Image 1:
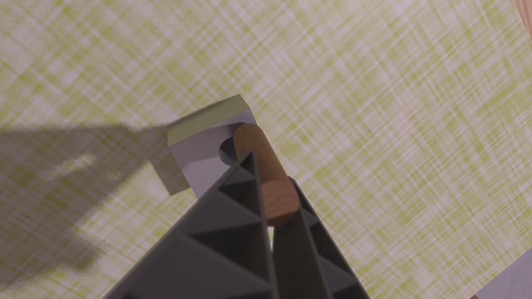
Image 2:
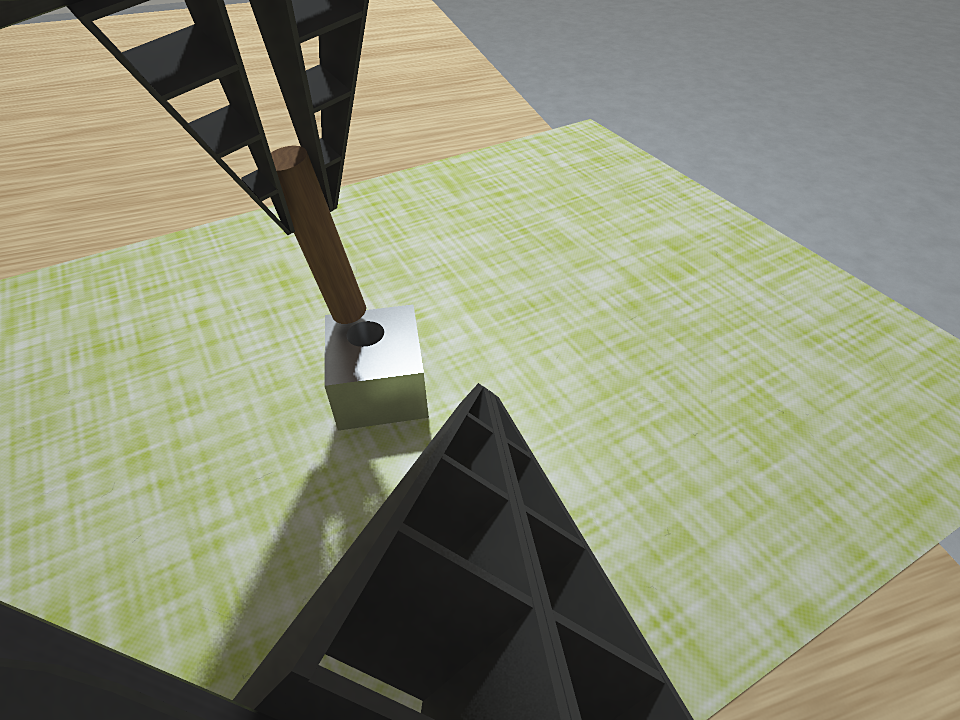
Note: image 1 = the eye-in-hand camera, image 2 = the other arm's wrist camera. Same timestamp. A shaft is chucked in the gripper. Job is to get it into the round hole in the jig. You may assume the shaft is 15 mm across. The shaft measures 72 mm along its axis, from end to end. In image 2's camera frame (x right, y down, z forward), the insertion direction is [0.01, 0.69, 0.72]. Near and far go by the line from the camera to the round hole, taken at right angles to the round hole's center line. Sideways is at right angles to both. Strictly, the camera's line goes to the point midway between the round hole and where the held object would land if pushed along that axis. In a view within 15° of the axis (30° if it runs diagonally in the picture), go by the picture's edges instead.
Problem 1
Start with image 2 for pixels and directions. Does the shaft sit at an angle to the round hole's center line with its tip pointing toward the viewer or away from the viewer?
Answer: away

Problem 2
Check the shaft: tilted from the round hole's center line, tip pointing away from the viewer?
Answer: yes

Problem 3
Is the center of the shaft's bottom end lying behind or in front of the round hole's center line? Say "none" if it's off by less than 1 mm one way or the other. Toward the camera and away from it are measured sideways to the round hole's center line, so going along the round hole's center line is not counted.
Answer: behind

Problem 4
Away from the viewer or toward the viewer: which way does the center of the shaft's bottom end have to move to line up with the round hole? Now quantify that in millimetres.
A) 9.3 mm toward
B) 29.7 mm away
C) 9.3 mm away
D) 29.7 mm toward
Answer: A

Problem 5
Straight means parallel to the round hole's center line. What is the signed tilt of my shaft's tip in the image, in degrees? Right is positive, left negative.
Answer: 7°

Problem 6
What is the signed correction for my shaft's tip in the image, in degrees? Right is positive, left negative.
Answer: -7°
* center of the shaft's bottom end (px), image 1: (249, 138)
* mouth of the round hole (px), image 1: (234, 151)
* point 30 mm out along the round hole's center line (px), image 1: (246, 178)
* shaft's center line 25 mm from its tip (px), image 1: (255, 155)
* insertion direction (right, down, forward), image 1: [-0.24, -0.37, 0.90]
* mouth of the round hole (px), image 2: (365, 333)
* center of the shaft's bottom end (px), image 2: (349, 311)
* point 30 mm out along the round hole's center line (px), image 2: (353, 276)
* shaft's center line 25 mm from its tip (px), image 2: (330, 266)
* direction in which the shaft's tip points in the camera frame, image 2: [0.12, 0.63, 0.77]
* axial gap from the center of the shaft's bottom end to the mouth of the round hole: 6.1 mm
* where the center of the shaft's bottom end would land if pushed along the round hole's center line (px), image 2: (351, 321)
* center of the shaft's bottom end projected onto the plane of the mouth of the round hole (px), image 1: (246, 134)

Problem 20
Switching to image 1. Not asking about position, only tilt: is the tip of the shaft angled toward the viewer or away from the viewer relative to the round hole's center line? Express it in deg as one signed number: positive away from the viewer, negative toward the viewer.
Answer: 7
